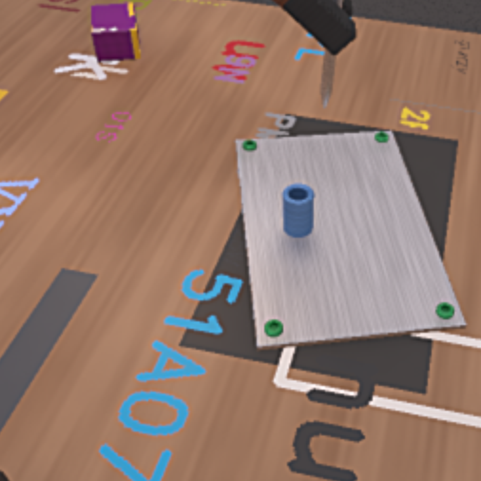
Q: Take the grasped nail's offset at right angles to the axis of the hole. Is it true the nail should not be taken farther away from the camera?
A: Yes

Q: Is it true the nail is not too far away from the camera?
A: No

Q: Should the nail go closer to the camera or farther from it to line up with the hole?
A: Closer

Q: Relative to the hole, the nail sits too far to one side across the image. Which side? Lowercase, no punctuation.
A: right

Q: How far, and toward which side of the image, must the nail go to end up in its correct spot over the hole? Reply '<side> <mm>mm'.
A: left 7.7mm

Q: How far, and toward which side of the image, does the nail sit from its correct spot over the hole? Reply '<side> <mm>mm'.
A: right 7.7mm

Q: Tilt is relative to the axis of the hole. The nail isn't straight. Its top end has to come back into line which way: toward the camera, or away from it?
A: toward

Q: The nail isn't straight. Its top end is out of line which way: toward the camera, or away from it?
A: away

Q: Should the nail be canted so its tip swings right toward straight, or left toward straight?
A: Right
